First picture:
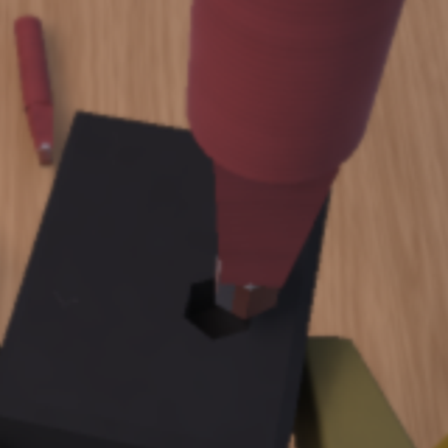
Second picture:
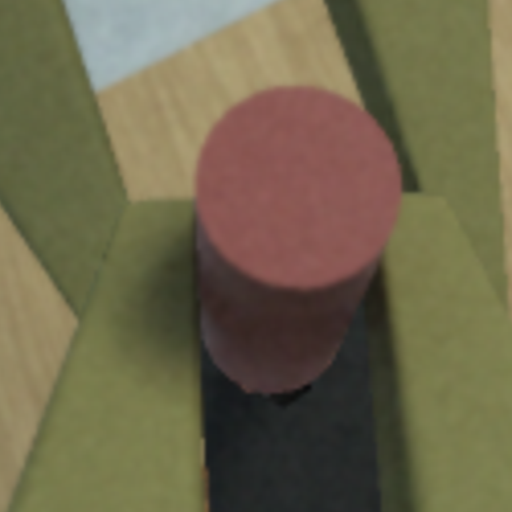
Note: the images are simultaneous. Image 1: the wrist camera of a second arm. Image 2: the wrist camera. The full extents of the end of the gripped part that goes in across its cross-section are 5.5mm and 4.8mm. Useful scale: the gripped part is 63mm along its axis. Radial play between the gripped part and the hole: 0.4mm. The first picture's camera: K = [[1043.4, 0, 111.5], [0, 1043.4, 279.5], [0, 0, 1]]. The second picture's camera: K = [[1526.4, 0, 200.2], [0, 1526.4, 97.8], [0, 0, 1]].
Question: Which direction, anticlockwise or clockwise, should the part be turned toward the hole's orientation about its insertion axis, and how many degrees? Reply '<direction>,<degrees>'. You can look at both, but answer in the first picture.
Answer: clockwise,10
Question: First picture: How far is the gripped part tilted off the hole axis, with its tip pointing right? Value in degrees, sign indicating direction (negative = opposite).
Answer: 0
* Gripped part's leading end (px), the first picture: [244, 290]
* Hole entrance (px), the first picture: [219, 306]
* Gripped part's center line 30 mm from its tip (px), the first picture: [289, 34]
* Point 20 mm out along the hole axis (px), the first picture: [237, 169]
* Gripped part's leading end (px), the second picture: [262, 367]
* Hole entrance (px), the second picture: [281, 373]
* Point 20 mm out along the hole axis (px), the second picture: [291, 337]
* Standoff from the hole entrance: 4 mm
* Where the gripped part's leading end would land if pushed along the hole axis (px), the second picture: [261, 373]
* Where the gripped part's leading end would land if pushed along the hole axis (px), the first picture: [241, 312]
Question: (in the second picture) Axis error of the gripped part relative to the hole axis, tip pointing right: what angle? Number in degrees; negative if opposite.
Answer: 0
